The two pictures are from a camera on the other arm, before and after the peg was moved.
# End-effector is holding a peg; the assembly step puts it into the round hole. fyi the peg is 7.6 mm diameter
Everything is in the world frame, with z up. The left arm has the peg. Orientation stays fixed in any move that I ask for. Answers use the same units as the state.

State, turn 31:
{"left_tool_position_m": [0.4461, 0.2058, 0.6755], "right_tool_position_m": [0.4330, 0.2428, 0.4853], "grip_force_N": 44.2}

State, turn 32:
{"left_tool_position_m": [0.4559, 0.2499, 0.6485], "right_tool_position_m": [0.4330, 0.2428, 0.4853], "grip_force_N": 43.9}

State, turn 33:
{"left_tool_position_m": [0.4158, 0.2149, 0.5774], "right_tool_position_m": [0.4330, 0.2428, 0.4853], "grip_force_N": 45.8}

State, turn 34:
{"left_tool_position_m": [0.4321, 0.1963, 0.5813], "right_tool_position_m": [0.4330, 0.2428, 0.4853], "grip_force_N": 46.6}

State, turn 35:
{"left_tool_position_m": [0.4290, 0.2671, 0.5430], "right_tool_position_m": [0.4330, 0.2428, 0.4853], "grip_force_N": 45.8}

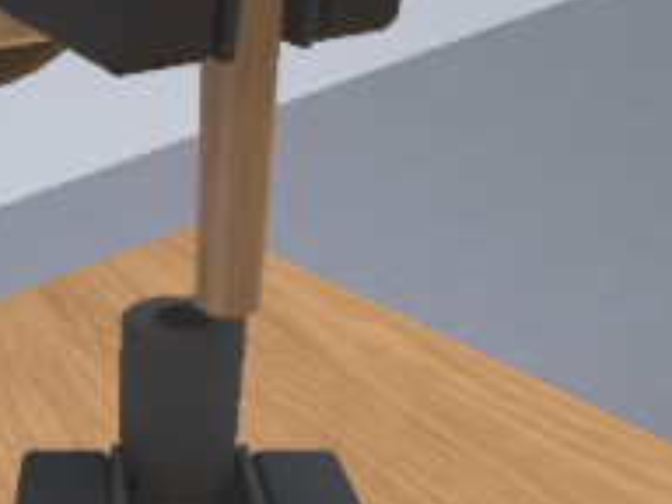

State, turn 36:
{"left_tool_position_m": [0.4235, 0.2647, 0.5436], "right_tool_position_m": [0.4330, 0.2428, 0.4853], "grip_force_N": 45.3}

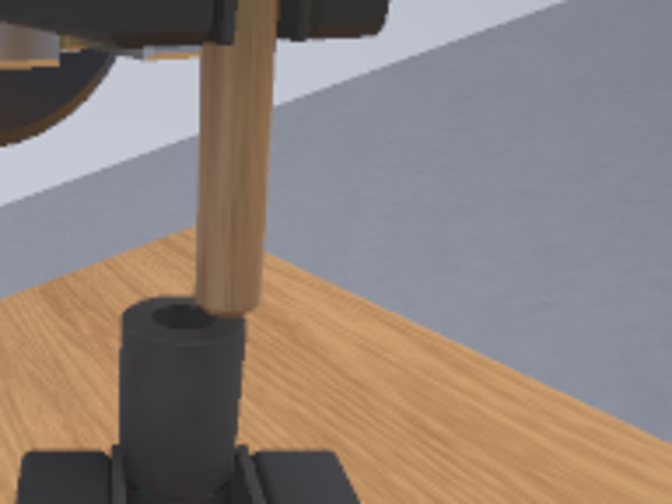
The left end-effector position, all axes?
[0.4235, 0.2647, 0.5436]
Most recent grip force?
45.3 N
